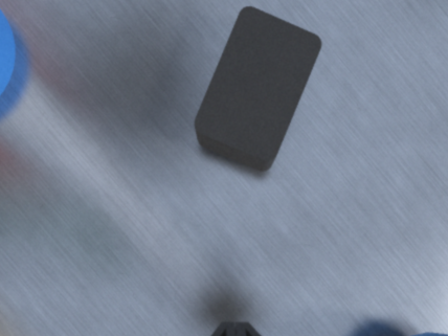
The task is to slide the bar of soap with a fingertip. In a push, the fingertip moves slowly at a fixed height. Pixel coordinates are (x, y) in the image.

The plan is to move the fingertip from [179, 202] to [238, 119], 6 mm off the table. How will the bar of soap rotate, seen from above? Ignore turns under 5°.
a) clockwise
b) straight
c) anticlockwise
b
